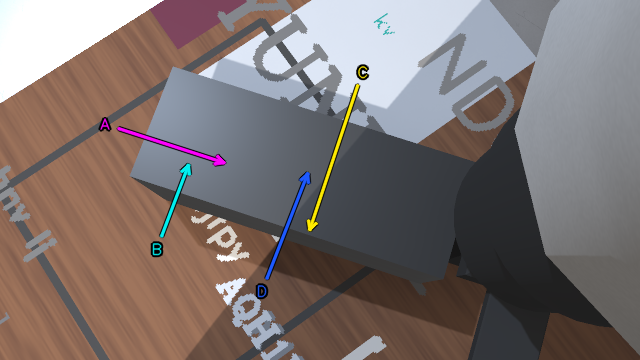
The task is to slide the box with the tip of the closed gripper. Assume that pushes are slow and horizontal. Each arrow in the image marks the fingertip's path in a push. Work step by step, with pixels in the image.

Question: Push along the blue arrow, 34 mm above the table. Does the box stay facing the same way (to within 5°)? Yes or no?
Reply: Center of mass: [305, 183]
Path: [267, 278] to [307, 173]
The line of the push goes through the center of mass.
That leaves almost no lever to turn it.
Answer: Yes
